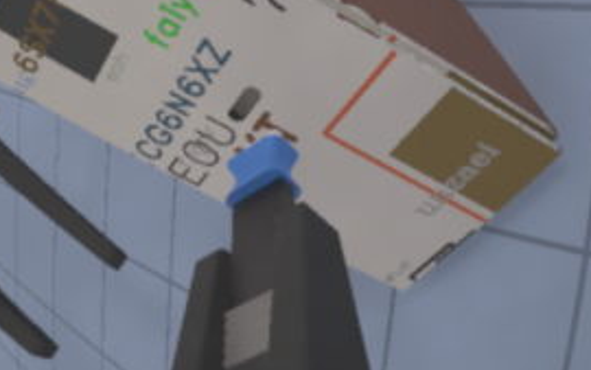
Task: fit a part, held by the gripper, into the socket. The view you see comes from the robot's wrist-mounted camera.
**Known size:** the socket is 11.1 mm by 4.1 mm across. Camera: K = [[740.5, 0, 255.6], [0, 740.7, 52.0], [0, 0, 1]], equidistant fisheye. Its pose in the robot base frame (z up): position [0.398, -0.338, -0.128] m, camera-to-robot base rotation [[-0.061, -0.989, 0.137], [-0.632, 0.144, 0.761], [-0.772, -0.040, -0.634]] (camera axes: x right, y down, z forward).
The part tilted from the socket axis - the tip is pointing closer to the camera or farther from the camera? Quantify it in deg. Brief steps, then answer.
If it were straight, the part would be seen about 41° from end-on
It's seen about 39° from end-on
Its back end leans 41 - 39 = 2° closer to the camera, so its tip points farther from the camera
Answer: Farther, 2°

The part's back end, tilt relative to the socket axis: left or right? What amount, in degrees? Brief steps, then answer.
Tip at [262, 142]
50 mm back along its center line: [264, 336]
If it were straight, that would be at [215, 337]
The difference has a component of 46.8 px right
At about 6.16 px/mm, that's 46.8 / 6.16 = 7.6 mm
Its back end leans asin(7.6 / 50) = 9° that way, so its tip points left
Answer: Right, 9°

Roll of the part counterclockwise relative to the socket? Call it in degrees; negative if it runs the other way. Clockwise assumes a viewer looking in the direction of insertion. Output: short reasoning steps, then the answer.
Across its tip, its midline runs from [246, 153] to [279, 131]
Matched to the socket, that would run from [252, 156] to [273, 127]
So it's rolled about 20° clockwise
Answer: -20

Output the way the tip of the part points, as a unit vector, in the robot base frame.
[0.65, 0.57, -0.51]

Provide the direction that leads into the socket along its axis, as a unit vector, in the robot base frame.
[0.64, 0.45, -0.62]

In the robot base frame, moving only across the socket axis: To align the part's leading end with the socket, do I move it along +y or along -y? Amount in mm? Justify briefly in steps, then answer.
Move right ≈ -5.8 mm, along [-0.31, -0.59, -0.74]
Move farther from the camera ≈ -1.6 mm, along [-0.70, 0.67, -0.24]
y: -5.8 × -0.59 + -1.6 × 0.67 = 2.3 mm
Answer: +y, 2.3 mm

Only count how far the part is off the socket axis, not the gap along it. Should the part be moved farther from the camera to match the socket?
No

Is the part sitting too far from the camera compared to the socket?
Yes

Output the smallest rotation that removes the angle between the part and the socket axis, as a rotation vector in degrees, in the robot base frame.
[-7, 4, -4]

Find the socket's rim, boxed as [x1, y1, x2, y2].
[228, 86, 261, 121]

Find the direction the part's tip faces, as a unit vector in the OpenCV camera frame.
[0.00, -0.54, 0.84]

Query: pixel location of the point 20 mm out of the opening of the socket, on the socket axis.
[227, 165]

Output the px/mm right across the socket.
4.6

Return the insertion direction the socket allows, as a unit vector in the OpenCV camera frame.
[0.16, -0.55, 0.82]

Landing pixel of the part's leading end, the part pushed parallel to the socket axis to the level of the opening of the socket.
[268, 116]
